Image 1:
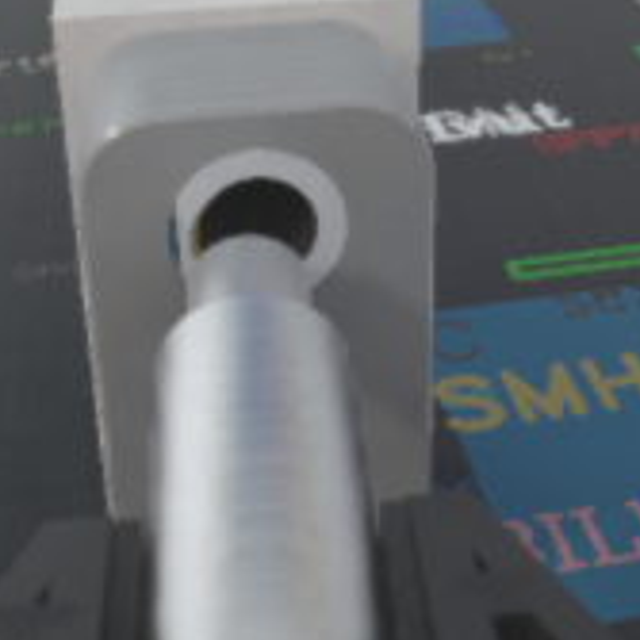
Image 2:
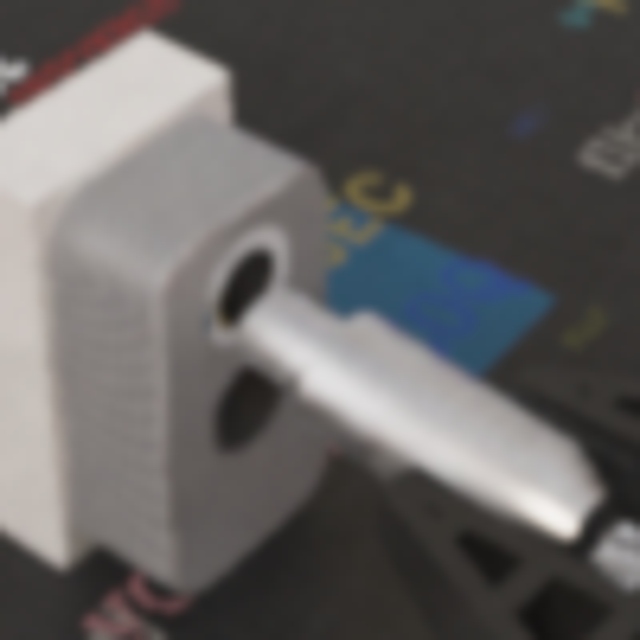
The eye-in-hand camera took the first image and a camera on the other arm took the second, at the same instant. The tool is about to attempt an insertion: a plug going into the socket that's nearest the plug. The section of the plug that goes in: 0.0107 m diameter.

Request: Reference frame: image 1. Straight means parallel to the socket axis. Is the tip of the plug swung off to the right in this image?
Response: Yes.
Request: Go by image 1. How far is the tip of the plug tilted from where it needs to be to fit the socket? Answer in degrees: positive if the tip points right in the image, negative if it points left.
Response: +3°
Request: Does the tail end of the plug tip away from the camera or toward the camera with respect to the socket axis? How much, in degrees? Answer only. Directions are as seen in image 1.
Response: away, 3°
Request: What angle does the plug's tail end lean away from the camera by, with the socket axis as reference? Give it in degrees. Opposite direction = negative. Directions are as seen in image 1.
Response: 3
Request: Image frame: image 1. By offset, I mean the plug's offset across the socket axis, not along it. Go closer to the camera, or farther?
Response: Closer.
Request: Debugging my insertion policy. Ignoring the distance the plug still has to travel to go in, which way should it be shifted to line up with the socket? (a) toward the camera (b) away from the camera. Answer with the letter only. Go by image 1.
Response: a
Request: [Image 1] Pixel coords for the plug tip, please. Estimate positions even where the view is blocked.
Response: [247, 275]
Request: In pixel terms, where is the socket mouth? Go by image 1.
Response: [257, 230]
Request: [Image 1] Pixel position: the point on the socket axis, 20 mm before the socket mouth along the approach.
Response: [278, 360]
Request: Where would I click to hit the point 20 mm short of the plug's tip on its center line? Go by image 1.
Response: [255, 426]
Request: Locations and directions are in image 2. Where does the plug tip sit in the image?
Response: [259, 317]
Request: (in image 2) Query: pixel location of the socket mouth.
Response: [247, 285]
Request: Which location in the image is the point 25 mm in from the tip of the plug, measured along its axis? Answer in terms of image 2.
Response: [408, 416]
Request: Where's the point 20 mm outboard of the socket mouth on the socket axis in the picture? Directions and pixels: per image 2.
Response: [369, 353]
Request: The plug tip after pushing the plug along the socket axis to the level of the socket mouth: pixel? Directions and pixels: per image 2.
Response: [240, 307]
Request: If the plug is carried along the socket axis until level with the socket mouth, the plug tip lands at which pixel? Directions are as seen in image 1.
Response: [244, 256]
